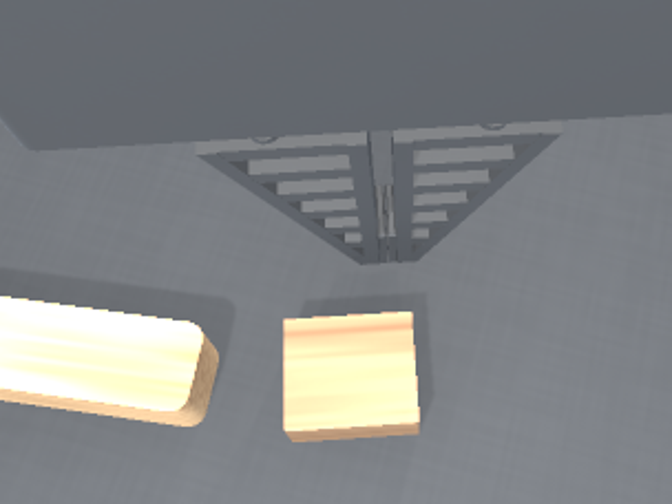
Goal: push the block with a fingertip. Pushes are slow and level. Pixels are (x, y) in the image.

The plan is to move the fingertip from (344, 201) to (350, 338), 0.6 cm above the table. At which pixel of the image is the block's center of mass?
(351, 377)

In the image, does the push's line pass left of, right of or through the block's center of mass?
Through it

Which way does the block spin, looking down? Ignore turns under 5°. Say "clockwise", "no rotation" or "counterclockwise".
no rotation
